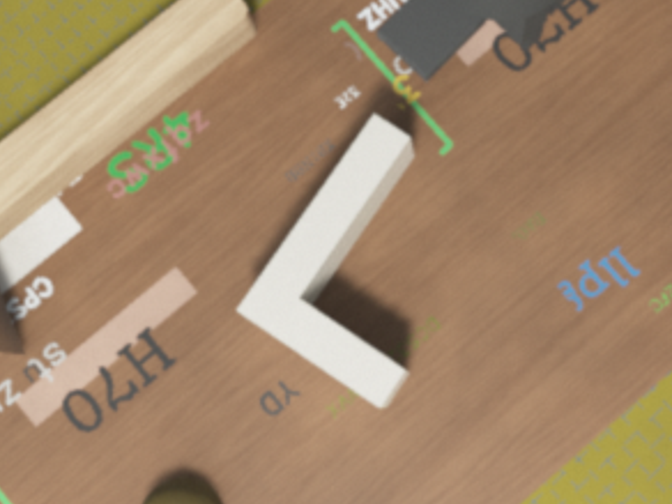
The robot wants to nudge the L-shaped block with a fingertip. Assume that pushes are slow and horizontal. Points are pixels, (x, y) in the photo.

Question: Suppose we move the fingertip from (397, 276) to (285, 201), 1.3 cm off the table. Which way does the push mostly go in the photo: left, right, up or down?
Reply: left

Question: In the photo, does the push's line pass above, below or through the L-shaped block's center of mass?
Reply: Above it

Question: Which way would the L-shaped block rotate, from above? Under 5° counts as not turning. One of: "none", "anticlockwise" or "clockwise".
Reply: anticlockwise
